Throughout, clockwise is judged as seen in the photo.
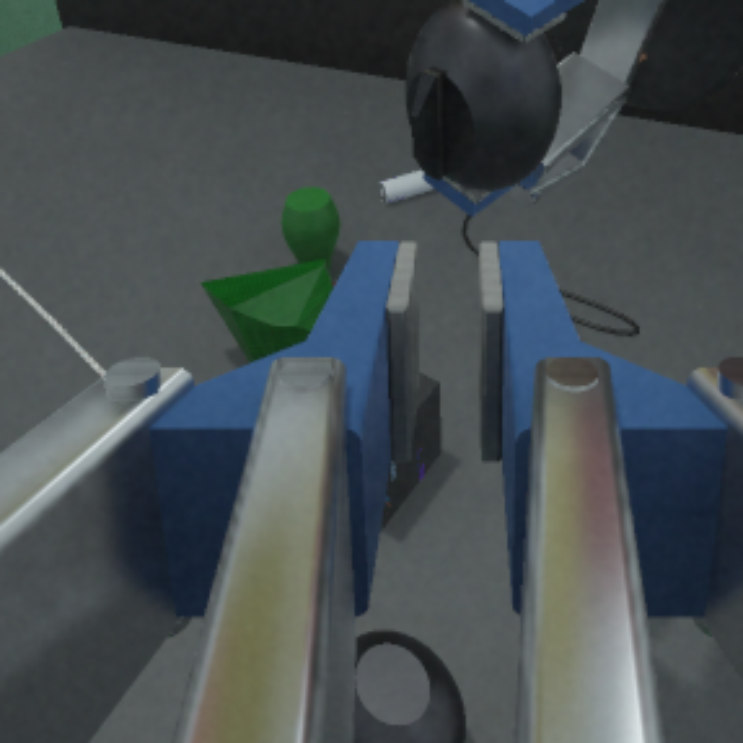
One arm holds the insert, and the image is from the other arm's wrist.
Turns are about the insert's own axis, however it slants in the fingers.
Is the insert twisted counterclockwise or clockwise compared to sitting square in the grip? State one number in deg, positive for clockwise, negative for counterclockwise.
-15
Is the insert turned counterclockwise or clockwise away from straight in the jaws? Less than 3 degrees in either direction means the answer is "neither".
Counterclockwise
